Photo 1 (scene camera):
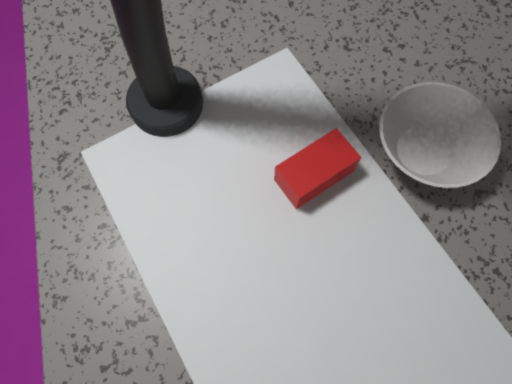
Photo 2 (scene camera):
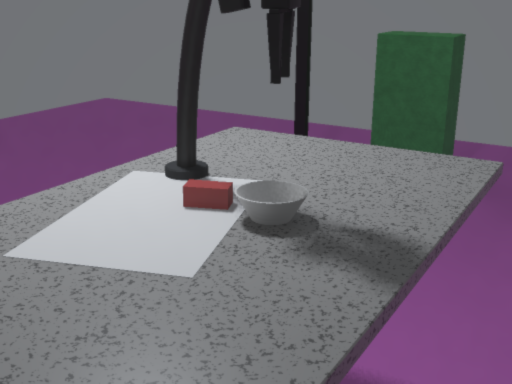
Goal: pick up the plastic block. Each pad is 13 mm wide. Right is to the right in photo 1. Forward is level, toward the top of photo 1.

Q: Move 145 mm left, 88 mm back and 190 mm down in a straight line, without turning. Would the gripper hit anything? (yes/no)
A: no
